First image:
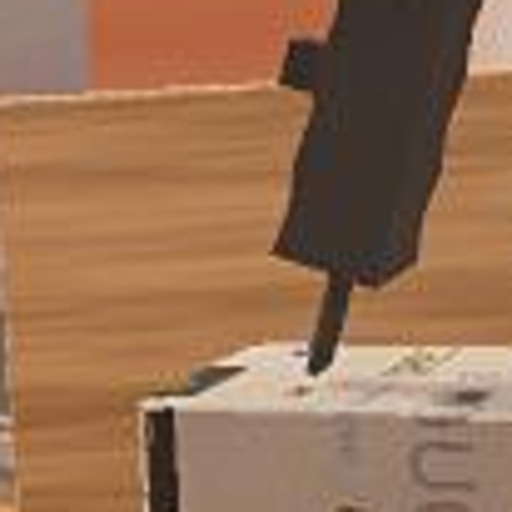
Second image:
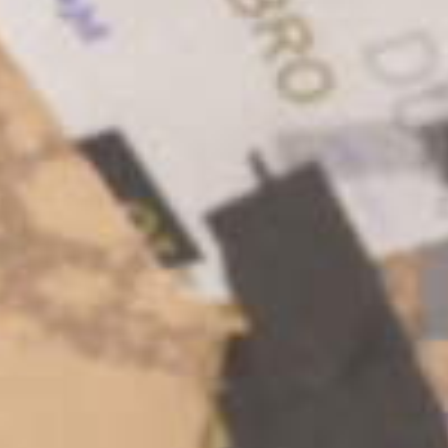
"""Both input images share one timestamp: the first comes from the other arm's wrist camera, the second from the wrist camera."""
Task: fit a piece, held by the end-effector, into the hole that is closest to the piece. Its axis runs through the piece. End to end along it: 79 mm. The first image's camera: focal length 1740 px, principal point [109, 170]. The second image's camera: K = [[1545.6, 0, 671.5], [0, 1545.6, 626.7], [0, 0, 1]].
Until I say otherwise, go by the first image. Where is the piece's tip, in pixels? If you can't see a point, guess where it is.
[317, 368]

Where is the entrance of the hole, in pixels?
[298, 391]

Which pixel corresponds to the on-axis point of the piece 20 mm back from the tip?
[367, 173]

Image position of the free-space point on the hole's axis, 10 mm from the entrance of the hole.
[293, 287]

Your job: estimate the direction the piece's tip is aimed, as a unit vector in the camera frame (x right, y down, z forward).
[-0.20, 0.95, 0.25]

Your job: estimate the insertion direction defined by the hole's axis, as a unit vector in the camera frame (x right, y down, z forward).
[0.06, 1.00, 0.06]

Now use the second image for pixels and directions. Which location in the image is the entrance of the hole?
[282, 203]

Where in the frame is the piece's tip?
[263, 172]

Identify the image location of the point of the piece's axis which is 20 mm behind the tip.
[320, 307]

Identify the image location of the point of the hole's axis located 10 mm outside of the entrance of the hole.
[271, 274]

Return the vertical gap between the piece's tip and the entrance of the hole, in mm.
1.4

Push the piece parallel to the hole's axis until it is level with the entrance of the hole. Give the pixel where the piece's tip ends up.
[264, 162]

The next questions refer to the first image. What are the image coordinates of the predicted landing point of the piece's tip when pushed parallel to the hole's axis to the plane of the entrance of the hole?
[318, 383]

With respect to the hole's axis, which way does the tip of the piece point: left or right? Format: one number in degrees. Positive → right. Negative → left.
-16

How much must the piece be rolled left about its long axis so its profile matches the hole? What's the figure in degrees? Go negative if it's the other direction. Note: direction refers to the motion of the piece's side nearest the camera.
-1

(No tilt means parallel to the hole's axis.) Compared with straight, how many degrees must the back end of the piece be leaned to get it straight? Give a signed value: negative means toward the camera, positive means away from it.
+10°

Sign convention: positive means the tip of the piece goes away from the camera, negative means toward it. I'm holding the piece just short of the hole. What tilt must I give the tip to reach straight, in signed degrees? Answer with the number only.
-10

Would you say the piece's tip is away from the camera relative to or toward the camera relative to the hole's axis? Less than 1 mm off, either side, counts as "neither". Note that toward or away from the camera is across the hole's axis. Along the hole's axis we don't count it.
Away

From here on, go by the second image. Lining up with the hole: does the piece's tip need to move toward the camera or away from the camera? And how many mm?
3.9 mm away

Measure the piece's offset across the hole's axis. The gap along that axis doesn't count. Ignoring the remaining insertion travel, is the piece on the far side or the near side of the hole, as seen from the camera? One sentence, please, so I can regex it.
It is on the near side.

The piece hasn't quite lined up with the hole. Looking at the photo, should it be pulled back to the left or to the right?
It should be pulled back to the right.
